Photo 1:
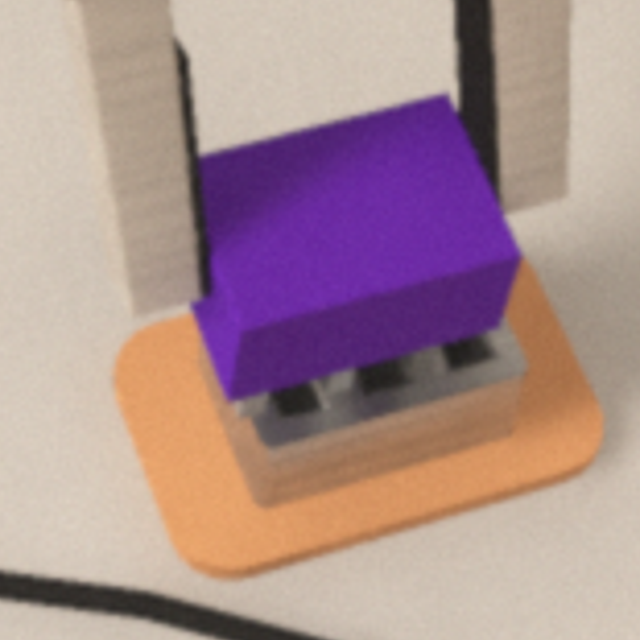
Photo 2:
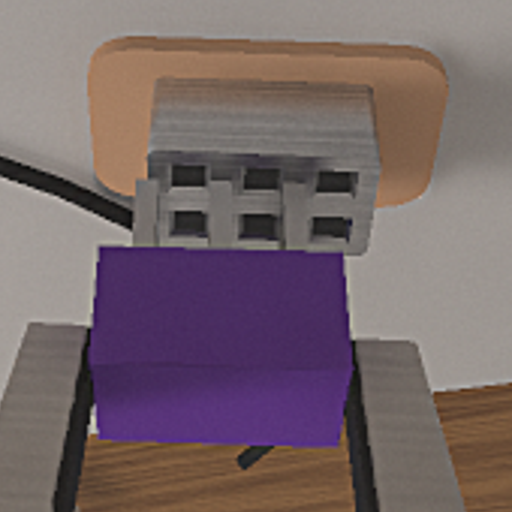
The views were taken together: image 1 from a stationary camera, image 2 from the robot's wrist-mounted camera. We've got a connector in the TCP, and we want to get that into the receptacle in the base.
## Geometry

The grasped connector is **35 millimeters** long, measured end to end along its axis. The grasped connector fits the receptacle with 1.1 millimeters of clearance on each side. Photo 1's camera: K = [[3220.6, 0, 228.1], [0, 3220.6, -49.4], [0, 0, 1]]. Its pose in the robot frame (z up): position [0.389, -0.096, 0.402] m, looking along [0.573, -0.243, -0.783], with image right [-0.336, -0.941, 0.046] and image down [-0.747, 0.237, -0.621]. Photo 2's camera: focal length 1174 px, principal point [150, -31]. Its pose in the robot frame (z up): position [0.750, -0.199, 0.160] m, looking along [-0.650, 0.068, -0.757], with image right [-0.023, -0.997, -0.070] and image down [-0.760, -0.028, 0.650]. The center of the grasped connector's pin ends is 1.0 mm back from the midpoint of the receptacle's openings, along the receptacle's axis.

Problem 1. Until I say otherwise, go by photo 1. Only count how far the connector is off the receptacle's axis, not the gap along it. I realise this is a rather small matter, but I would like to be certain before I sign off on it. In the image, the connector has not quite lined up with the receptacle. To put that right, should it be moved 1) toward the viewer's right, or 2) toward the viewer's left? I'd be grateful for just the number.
1

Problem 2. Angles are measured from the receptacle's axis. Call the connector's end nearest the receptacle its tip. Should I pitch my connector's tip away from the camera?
No.

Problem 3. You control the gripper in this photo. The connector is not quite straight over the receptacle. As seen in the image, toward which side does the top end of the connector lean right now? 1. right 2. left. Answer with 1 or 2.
1

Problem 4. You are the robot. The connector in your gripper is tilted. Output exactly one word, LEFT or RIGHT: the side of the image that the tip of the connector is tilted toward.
LEFT

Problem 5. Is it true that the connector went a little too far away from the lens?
No

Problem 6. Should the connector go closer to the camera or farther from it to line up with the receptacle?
Farther
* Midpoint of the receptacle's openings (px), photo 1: [363, 330]
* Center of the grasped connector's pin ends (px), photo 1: [316, 341]
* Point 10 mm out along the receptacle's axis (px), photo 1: [369, 290]
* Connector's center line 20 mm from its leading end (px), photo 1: [334, 266]
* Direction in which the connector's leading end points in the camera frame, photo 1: [-0.09, 0.58, 0.81]
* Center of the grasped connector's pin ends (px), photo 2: [219, 208]
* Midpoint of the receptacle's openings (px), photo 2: [260, 205]
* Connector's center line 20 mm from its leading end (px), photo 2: [219, 316]
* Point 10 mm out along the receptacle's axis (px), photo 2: [260, 254]
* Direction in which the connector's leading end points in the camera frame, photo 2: [0.05, -0.70, 0.72]
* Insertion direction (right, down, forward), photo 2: [0.07, -0.65, 0.76]
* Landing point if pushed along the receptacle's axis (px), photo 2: [219, 204]
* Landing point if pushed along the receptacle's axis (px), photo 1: [316, 345]

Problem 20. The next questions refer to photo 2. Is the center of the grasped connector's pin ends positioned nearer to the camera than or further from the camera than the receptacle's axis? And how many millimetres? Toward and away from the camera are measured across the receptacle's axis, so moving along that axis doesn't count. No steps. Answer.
0.1 mm further

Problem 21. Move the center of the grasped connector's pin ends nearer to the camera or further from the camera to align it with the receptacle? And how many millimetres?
0.1 mm nearer
